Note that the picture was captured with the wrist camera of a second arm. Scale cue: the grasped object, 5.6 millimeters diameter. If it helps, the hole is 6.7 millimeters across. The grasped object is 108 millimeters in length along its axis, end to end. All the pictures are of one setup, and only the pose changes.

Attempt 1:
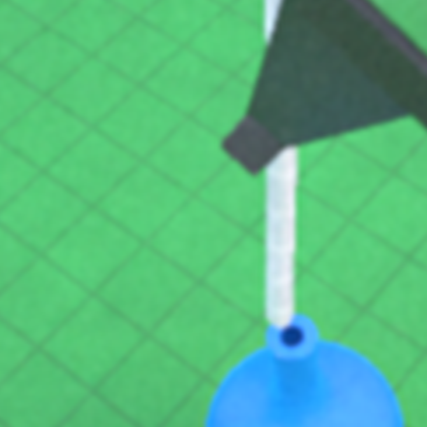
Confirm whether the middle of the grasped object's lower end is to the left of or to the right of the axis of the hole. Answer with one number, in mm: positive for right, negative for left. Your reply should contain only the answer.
-2

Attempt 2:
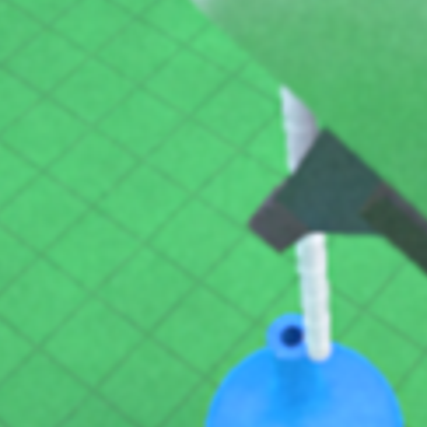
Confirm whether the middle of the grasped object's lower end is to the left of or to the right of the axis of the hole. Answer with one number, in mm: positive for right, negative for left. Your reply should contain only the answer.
6
